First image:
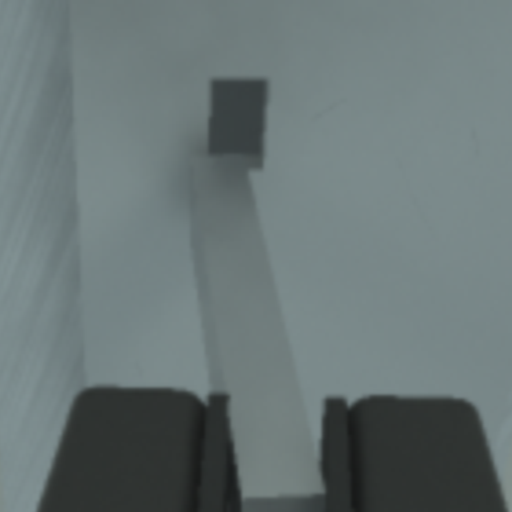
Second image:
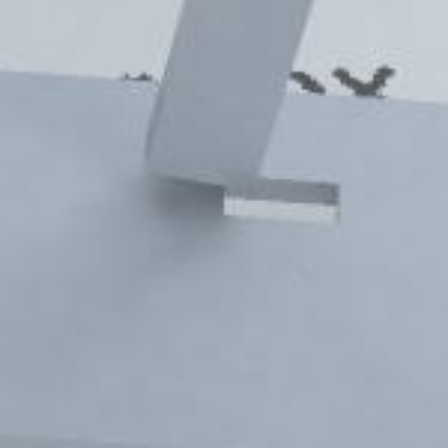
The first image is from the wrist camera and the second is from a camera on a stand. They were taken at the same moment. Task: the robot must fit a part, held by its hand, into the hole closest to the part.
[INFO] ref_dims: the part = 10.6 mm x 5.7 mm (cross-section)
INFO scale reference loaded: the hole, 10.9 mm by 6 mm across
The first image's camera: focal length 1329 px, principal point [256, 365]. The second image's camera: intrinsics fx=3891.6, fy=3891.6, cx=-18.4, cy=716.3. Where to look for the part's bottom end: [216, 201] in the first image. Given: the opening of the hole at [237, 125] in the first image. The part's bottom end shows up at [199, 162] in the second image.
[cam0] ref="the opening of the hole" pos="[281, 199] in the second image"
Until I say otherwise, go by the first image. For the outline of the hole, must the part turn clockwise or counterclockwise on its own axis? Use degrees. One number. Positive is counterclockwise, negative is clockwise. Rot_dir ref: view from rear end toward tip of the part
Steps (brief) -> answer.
Across its tip, its midline runs from [190, 202] to [243, 200]
Matched to the hole, that would run from [190, 201] to [243, 201]
So it's rolled about 1° counterclockwise
Final answer: -1

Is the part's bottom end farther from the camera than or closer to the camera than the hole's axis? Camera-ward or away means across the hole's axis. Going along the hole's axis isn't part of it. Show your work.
The first image: tip at [216, 201], hole at [237, 125]
The second image: tip at [199, 162], hole at [281, 199]
Let g be the gap along the axis, d the offset away from the first image's camera, and s the offset to the right in the first image
s ≈ -3.3 mm
In the first image it looks 7.5 mm out along the axis: 0.52 g + 0.85 d + 0.02 s = 7.5
In the second image it looks 2.7 mm out along the axis: 0.78 g - 0.12 d - 0.62 s = 2.7
Solving: g = 2.0 mm, d = 7.7 mm
Final answer: Farther

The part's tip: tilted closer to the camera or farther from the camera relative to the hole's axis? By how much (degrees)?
9° farther

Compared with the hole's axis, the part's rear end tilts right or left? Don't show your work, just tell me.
Right
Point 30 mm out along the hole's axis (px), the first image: [266, 307]
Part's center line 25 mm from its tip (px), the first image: [238, 319]
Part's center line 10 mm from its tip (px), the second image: [224, 80]
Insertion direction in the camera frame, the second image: [-0.03, 0.68, 0.73]
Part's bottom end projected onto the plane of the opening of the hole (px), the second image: [198, 179]
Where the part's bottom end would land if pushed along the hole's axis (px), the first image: [215, 190]
